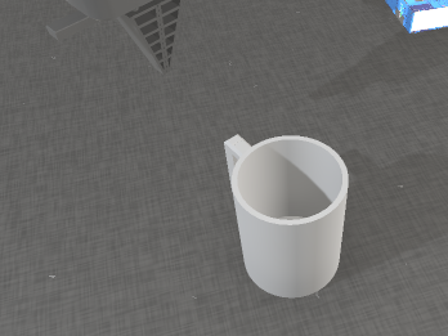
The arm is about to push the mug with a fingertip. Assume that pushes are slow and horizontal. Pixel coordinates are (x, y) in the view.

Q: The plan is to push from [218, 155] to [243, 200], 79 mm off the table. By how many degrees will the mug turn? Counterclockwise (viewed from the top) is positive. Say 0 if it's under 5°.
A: 28
